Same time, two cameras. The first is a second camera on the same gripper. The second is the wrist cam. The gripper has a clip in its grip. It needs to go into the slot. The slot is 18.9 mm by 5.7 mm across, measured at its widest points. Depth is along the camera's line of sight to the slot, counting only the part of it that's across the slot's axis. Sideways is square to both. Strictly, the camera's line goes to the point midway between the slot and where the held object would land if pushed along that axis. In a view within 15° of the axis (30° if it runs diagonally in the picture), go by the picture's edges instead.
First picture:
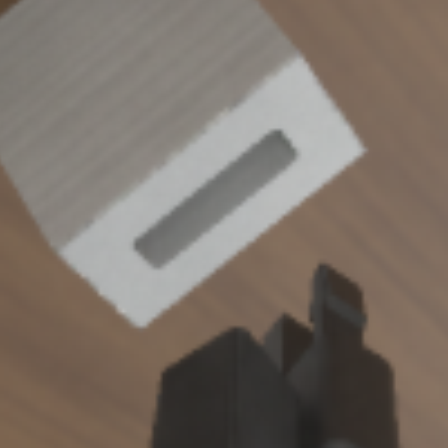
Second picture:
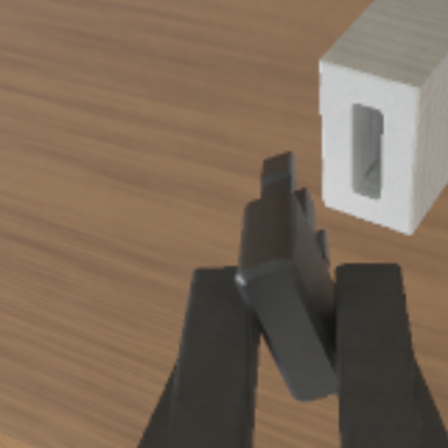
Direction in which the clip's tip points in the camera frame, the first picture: [0.01, -0.57, 0.82]
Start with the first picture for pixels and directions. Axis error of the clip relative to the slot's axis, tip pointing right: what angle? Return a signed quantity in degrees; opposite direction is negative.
+16
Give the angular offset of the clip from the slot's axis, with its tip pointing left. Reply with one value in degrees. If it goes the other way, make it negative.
-16
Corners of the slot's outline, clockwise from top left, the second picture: (351, 101), (383, 111), (381, 201), (351, 191)
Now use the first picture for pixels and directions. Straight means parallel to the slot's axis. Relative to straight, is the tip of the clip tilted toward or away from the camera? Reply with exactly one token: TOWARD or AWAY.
AWAY
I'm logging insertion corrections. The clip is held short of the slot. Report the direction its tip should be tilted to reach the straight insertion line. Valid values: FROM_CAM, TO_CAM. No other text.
TO_CAM
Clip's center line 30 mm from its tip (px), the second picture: (294, 309)
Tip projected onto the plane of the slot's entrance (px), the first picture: (219, 230)
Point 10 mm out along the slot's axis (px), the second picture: (338, 190)
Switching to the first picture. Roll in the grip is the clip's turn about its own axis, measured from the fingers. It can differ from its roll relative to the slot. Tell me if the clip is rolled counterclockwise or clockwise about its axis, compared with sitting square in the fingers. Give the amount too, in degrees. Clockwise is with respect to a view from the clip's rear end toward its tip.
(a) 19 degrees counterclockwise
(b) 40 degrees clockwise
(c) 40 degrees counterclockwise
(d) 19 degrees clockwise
a
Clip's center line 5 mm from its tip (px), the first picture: (292, 360)
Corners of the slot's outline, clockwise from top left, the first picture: (128, 244), (277, 125), (301, 156), (156, 272)
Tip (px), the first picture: (292, 335)
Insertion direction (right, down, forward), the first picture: [-0.45, -0.71, 0.54]
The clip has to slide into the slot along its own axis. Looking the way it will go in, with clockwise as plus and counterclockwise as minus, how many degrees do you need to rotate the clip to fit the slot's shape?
+22°
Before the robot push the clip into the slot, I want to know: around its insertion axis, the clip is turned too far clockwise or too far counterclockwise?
Too far counterclockwise
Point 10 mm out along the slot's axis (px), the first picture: (259, 263)
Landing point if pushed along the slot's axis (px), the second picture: (346, 139)
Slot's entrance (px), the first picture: (215, 200)
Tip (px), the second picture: (296, 199)
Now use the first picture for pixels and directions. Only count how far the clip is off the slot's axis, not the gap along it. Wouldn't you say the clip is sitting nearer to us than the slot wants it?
No
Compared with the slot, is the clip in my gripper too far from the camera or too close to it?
It's too far from the camera.
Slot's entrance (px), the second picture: (366, 153)
